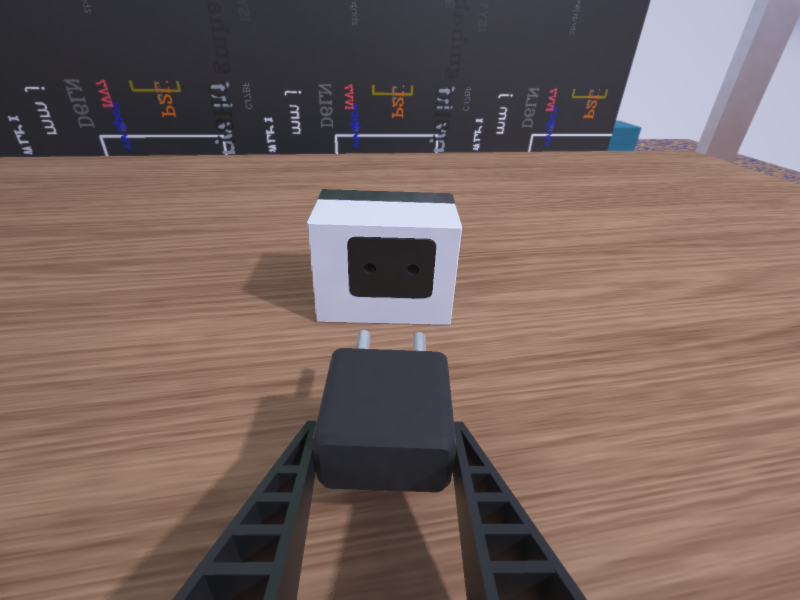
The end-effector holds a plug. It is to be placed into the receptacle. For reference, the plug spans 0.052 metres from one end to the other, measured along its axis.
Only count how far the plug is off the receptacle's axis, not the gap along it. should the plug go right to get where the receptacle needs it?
no

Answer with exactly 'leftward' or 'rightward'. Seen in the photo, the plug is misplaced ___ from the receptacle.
rightward

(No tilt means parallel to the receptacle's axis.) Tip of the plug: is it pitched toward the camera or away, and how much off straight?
Toward, 2.1°

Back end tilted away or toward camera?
away
